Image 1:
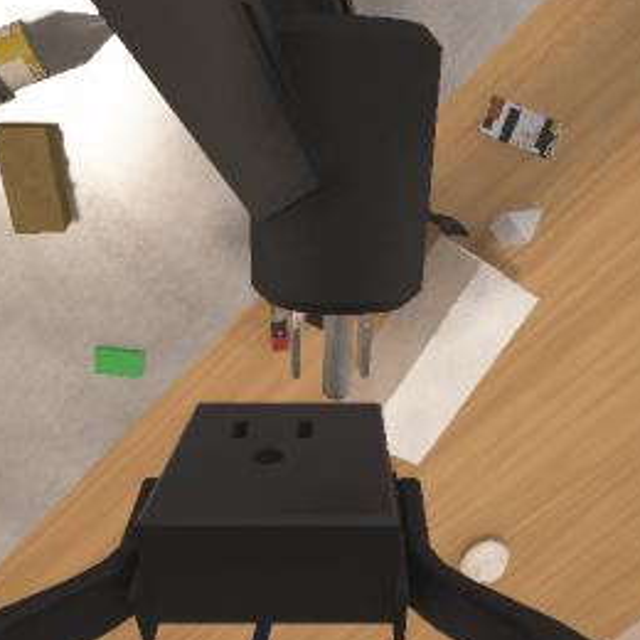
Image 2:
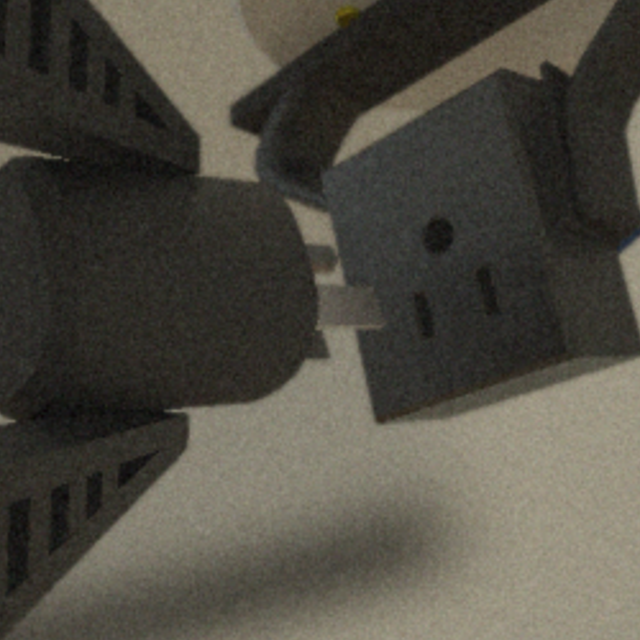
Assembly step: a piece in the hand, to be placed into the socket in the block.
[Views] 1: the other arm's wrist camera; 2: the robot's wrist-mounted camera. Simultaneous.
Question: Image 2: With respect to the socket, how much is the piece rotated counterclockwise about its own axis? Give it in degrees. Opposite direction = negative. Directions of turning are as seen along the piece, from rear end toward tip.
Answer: +7.2
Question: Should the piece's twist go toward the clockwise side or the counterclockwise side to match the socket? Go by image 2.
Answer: clockwise
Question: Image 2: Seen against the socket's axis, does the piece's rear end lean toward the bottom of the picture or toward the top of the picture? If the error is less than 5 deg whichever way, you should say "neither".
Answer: neither
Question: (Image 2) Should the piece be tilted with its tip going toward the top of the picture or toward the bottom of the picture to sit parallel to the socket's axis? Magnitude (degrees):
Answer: 1.2 deg down
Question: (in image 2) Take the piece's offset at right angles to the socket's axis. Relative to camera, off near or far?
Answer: Far
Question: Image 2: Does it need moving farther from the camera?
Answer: No.
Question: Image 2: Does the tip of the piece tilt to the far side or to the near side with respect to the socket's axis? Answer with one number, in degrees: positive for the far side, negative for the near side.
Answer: -1.4
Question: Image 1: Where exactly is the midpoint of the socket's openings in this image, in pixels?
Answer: (270, 440)
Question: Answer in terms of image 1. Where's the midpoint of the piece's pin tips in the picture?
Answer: (332, 382)
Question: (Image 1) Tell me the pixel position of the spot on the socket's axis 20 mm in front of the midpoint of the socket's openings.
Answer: (265, 339)
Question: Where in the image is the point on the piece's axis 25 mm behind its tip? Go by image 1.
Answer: (336, 241)
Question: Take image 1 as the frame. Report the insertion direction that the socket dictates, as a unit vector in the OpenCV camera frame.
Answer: [0.00, 0.91, 0.42]
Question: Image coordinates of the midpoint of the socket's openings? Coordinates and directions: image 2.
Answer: (446, 271)
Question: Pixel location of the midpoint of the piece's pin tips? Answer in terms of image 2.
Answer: (340, 294)
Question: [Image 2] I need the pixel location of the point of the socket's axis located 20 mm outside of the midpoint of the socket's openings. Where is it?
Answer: (356, 264)
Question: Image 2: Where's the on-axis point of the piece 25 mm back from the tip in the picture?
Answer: (207, 292)
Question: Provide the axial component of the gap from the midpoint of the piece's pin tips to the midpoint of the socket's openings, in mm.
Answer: 12
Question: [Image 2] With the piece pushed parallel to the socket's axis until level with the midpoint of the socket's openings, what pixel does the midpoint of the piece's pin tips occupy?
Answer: (391, 297)
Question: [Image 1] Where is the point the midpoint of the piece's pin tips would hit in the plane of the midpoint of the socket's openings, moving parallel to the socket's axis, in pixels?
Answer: (332, 440)
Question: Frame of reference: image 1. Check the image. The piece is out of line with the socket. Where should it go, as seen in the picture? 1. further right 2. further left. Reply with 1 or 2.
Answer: 2
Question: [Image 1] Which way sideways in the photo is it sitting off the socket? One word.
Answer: right
